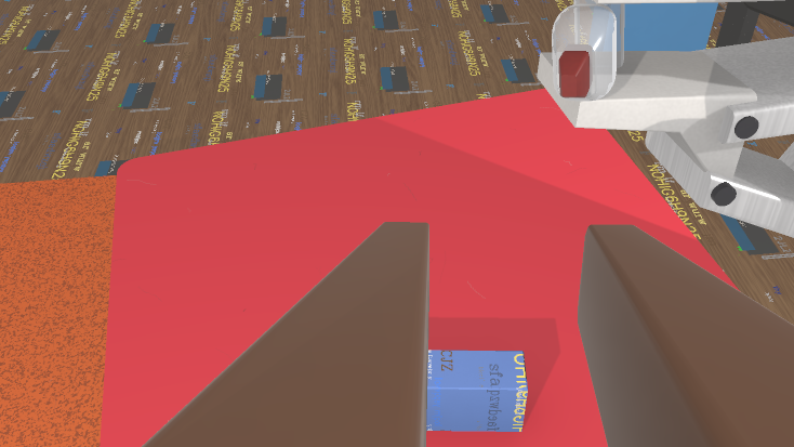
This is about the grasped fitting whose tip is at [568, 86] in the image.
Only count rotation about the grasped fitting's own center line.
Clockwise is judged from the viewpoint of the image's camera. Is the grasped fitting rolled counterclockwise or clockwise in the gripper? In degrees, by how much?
Counterclockwise, 10°
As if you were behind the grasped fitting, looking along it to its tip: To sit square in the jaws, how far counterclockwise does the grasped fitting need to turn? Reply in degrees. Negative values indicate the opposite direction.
10
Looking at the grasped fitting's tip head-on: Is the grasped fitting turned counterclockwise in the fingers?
Yes
